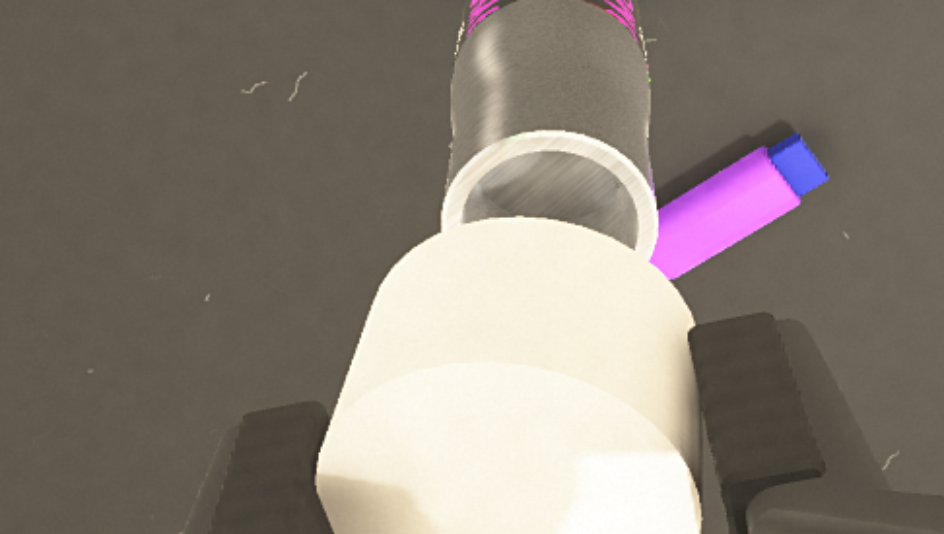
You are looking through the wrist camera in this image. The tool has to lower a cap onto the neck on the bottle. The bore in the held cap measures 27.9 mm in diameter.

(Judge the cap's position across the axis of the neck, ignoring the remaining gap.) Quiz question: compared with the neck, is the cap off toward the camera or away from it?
Toward it
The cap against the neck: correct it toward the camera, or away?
away
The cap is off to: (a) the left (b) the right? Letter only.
a
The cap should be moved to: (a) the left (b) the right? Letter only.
b
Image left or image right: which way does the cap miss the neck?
Image left
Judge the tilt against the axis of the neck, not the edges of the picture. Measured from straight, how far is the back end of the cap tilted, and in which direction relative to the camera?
3.9°, away from the camera
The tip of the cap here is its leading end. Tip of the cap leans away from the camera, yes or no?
No
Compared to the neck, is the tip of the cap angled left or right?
Right.
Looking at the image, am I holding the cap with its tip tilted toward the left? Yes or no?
No
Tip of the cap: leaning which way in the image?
Right
